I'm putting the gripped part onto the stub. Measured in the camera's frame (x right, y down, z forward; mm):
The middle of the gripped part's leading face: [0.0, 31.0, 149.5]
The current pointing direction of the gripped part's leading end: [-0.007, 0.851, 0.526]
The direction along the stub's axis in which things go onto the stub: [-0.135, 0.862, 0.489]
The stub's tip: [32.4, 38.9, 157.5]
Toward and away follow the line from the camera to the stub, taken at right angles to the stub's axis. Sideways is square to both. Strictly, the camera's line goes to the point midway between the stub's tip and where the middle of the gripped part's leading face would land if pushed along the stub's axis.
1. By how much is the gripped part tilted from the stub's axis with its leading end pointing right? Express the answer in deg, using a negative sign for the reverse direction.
7
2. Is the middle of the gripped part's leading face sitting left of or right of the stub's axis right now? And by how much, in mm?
Left, 32 mm
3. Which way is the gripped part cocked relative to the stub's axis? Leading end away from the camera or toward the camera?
Away
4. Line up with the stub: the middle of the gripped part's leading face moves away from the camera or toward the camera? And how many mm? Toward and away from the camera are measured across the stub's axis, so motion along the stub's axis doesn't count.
Away, 11 mm
